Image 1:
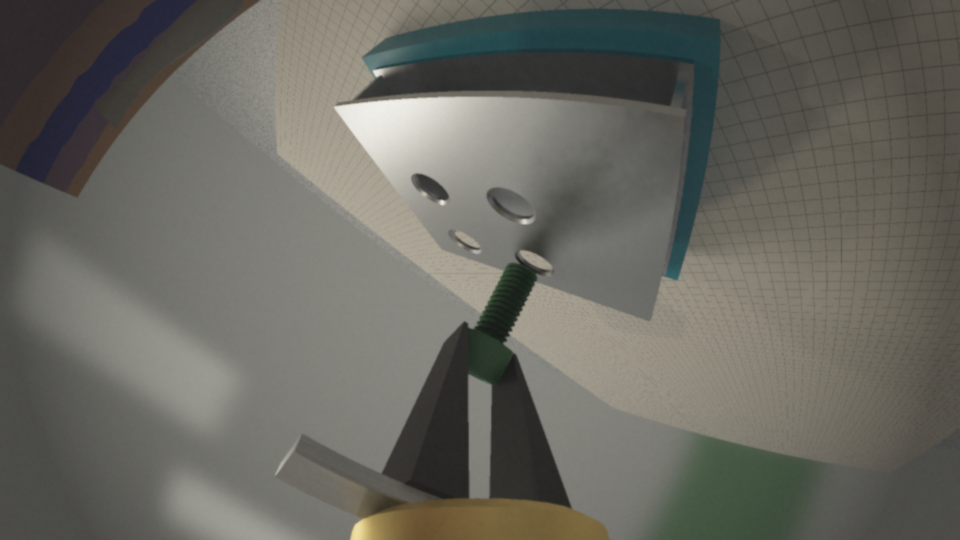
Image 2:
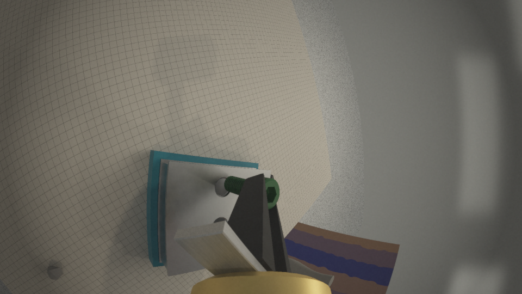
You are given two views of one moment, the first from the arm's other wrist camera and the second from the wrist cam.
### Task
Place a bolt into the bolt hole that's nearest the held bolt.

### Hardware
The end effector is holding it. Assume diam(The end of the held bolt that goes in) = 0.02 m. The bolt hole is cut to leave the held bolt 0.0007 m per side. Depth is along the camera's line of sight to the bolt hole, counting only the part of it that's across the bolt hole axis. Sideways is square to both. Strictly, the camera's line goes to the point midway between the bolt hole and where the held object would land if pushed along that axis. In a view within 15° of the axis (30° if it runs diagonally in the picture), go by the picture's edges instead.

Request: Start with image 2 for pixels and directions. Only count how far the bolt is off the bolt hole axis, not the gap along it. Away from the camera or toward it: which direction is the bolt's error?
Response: Away from the camera.

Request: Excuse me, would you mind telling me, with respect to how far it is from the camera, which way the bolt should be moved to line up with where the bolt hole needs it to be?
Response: Nearer the camera

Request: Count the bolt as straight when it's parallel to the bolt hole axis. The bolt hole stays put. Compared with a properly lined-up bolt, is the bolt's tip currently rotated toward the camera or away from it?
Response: The tip is rotated 2° away from the camera.

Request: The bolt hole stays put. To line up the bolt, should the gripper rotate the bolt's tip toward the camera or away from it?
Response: Rotate the tip 2° toward the camera.

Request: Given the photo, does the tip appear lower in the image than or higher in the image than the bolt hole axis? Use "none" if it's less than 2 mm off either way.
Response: Higher

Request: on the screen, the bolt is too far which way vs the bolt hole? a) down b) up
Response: b

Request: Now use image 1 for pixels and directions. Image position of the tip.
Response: (522, 271)

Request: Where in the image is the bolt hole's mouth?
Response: (534, 263)

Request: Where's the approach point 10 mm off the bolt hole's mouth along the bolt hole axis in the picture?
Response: (526, 278)

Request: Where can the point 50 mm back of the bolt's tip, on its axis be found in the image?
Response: (482, 349)

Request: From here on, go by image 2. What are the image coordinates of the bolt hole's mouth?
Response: (223, 187)

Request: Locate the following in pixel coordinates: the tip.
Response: (230, 183)

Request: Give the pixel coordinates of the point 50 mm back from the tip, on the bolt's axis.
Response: (259, 192)

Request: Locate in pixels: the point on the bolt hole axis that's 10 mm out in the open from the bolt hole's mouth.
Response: (228, 188)

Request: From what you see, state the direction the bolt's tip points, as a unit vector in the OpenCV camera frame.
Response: [-0.69, -0.01, 0.72]

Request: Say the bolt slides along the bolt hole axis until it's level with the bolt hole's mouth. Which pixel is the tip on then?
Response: (228, 183)

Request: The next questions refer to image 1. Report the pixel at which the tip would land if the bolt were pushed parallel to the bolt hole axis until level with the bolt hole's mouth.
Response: (526, 265)

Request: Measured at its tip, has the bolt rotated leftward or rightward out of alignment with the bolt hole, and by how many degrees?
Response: Leftward, 2°

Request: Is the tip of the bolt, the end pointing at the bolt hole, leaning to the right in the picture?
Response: No
